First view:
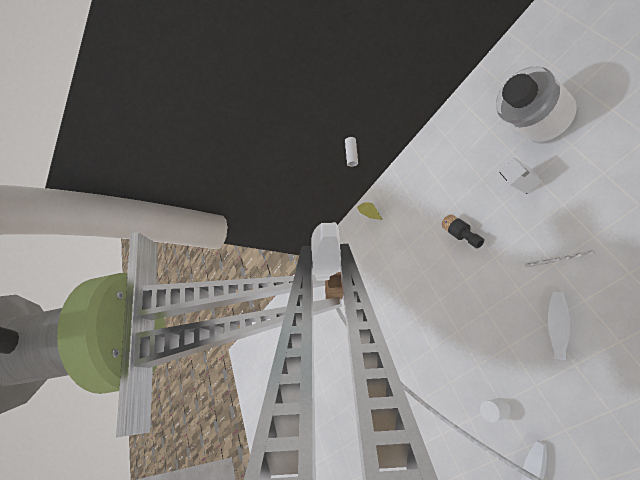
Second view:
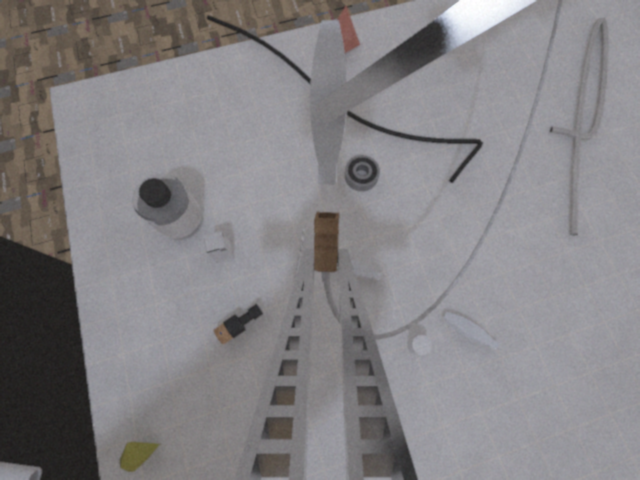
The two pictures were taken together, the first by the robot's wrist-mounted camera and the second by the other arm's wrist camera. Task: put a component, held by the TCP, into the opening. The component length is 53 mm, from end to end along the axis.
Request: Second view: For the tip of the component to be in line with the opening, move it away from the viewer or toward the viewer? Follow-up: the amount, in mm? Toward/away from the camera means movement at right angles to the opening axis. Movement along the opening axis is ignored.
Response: 6.8 mm away
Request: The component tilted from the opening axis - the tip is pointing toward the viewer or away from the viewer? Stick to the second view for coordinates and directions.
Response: Toward
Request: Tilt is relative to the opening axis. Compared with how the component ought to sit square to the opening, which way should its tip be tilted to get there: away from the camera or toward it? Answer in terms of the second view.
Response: Away from the camera
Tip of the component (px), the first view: (322,274)
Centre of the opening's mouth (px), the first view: (334,281)
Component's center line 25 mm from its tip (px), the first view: (325,256)
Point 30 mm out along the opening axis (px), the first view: (337,262)
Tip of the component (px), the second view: (327,183)
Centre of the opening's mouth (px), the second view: (327,215)
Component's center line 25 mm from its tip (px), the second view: (329,113)
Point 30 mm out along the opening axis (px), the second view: (328,140)
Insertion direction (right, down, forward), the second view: [-0.02, 0.93, 0.38]
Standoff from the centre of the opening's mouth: 15.1 mm
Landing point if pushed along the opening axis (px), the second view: (326,220)
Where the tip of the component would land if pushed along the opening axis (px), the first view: (322,282)
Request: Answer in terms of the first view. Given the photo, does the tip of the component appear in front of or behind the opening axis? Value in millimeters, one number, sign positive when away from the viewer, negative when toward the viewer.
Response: -1.3
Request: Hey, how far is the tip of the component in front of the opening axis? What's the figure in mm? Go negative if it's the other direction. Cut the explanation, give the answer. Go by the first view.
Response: 1.3
